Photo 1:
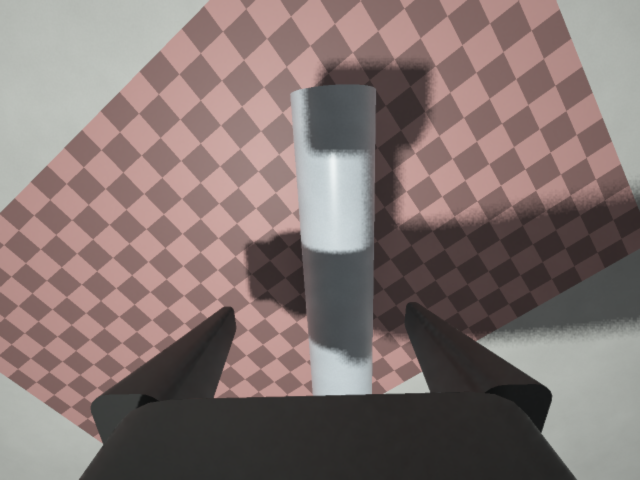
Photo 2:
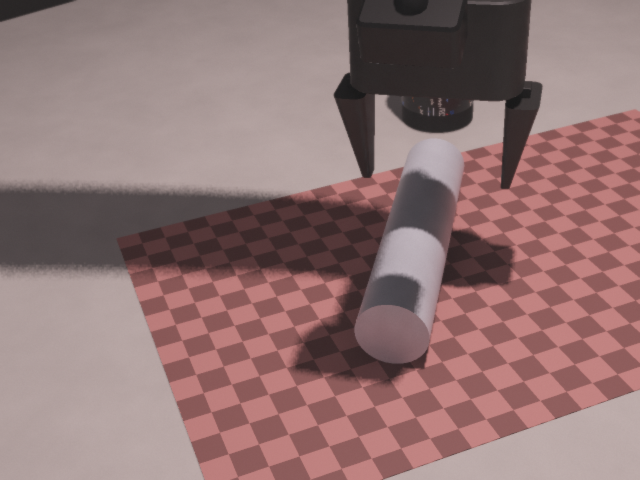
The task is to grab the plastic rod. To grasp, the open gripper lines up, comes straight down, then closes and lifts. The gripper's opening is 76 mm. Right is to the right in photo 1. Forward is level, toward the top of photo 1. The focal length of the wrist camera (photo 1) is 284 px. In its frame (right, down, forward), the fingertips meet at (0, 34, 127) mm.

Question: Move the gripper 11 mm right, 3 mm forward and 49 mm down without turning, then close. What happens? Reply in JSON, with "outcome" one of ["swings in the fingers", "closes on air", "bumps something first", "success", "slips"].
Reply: {"outcome": "success"}
